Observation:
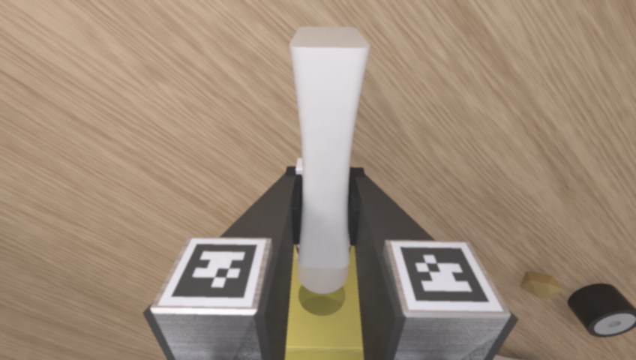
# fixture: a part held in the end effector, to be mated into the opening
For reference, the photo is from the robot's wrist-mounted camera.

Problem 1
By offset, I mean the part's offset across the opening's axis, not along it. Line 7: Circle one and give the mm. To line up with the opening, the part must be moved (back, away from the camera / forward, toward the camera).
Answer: Back, away from the camera, 3.2 mm
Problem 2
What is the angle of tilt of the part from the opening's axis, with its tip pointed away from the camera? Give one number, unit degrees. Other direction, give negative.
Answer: 0
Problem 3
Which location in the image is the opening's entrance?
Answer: (321, 294)
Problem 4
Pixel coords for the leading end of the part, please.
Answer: (322, 272)
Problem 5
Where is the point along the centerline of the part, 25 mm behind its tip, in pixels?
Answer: (323, 233)
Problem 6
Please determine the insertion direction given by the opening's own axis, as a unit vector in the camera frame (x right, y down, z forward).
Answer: [-0.01, 0.84, 0.55]
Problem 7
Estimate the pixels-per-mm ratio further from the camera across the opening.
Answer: 1.7
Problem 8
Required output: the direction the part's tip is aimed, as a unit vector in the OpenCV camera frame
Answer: [-0.01, 0.84, 0.55]
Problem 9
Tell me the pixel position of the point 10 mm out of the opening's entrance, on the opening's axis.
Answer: (322, 281)
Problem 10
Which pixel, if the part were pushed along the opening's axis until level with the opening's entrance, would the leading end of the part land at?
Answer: (321, 299)
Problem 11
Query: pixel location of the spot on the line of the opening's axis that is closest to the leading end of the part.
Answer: (322, 267)
